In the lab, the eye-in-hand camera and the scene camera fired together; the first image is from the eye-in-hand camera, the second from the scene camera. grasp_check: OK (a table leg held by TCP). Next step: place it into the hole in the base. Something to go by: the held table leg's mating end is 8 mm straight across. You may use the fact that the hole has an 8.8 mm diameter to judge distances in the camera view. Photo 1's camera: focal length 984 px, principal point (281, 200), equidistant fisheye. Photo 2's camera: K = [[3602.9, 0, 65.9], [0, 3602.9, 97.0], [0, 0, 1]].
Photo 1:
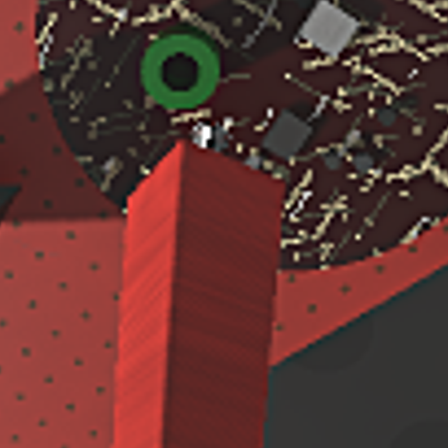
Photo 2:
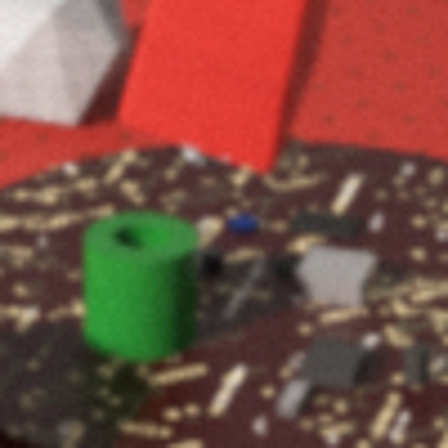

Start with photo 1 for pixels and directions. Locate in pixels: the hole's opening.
(180, 72)
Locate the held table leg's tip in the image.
(210, 134)
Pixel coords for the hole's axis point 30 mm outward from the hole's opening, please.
(173, 102)
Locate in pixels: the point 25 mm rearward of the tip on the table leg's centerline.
(202, 233)
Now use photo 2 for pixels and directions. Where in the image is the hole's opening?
(142, 236)
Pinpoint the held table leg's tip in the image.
(207, 143)
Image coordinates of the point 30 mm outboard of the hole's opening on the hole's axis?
(146, 50)
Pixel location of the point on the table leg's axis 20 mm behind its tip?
(225, 66)
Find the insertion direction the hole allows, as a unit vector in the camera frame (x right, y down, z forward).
[-0.01, 0.92, 0.39]
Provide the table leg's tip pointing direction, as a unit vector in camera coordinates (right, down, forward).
[-0.10, 0.55, 0.83]
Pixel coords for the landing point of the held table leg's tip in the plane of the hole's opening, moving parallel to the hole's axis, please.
(204, 258)
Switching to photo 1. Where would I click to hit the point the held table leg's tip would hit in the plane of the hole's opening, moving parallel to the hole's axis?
(211, 113)
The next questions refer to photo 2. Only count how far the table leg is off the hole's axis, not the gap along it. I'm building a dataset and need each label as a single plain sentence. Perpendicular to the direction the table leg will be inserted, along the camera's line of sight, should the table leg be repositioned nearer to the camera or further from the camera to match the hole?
It should be repositioned further from the camera.
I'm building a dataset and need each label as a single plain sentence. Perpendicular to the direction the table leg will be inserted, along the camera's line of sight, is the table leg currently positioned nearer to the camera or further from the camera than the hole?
It is positioned nearer to the camera.
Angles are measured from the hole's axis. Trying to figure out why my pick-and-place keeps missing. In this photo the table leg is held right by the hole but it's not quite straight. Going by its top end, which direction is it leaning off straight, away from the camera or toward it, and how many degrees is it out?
Toward the camera, 33°
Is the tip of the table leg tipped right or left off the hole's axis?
left
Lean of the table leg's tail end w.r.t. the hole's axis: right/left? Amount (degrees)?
6° right
